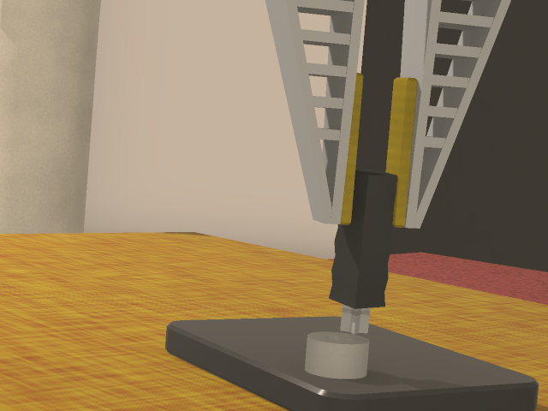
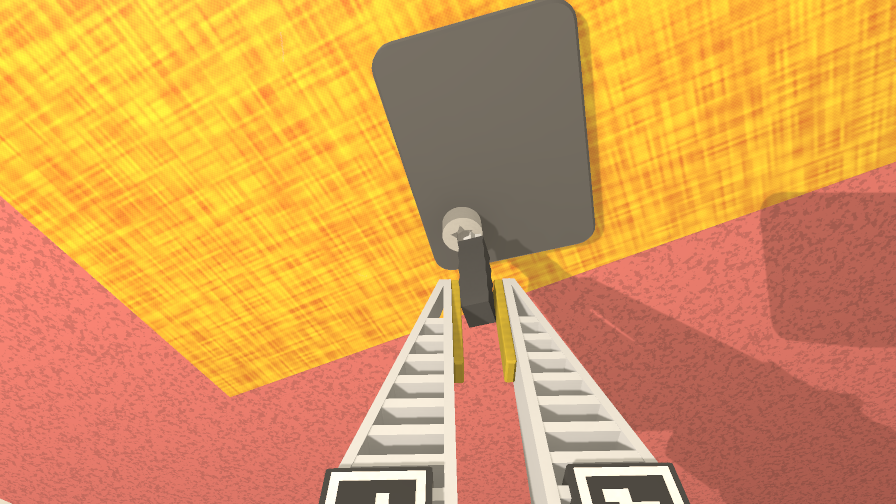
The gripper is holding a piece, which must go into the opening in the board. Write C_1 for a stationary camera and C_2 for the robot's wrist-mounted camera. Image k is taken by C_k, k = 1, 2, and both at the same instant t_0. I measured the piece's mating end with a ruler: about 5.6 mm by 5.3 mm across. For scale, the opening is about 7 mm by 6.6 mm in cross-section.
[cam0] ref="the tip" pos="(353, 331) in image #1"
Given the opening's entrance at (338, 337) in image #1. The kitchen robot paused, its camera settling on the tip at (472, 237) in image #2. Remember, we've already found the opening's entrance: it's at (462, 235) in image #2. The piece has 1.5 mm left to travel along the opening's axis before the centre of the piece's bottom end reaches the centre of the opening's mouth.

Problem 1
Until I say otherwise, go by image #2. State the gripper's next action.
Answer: Tilt the piece's tail end 4 degrees towards the camera, pivoting on its tip. Twist it 3 degrees clockwise, as seen from its tail end. Move the piece 3.1 mm left. Then guide it straight in.
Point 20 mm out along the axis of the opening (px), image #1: (346, 238)
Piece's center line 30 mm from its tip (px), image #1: (369, 183)
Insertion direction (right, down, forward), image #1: [-0.08, 0.99, 0.08]
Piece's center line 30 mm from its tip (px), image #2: (478, 308)
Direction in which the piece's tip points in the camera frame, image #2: [0.00, -0.62, 0.78]
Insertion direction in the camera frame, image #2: [-0.01, -0.56, 0.83]
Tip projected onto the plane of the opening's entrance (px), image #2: (472, 235)
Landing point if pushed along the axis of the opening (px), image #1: (353, 338)

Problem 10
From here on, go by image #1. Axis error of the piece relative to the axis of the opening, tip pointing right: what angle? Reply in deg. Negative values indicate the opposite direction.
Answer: -1

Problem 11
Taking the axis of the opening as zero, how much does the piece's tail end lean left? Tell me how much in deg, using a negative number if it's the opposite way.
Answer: -1

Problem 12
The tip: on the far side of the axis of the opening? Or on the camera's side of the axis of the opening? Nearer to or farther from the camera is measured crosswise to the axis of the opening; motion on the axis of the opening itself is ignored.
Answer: Far side
